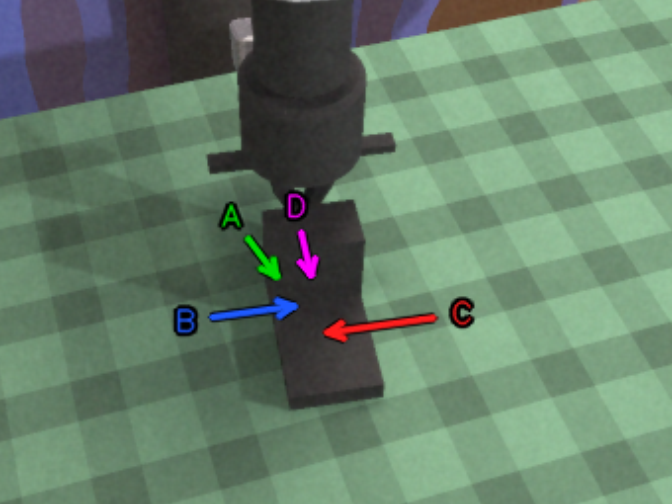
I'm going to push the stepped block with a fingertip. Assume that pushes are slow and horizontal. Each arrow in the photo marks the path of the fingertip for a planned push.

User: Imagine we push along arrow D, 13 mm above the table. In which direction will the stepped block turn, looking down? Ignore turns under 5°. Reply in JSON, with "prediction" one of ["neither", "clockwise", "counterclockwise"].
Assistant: {"prediction": "neither"}
